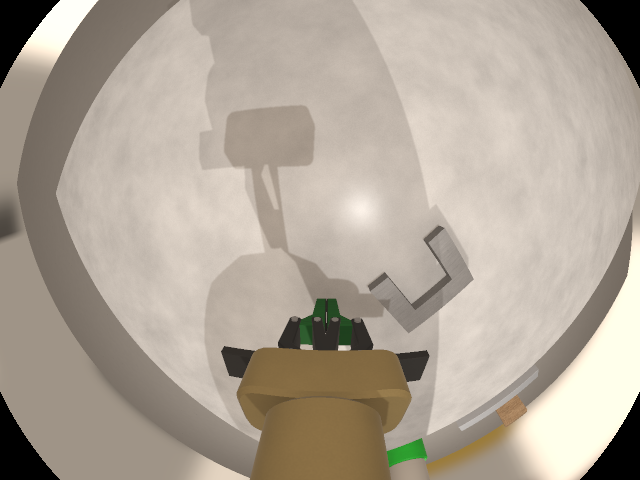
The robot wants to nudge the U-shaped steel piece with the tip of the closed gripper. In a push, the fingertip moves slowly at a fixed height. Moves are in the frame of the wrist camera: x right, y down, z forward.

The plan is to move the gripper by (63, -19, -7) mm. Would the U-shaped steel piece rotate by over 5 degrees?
Yes.
